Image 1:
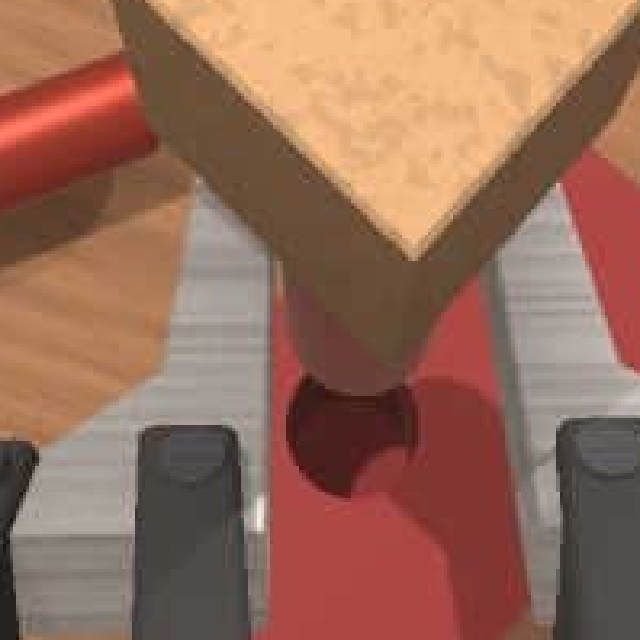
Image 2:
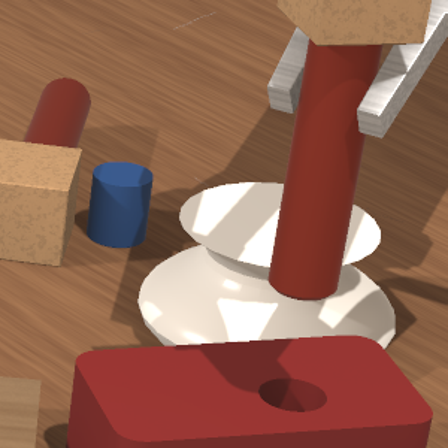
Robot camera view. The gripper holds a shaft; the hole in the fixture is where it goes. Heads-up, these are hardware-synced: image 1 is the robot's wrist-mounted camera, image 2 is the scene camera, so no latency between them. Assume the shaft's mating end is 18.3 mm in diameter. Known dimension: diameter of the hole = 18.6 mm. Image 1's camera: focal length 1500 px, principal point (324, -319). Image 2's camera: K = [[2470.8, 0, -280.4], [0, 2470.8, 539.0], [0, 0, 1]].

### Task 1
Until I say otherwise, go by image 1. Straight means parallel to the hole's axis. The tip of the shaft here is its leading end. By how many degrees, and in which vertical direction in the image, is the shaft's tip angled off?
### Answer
2° up
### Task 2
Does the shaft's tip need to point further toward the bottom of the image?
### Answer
Yes
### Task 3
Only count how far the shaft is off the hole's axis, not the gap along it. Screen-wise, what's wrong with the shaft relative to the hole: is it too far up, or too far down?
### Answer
It's too far up on the screen.
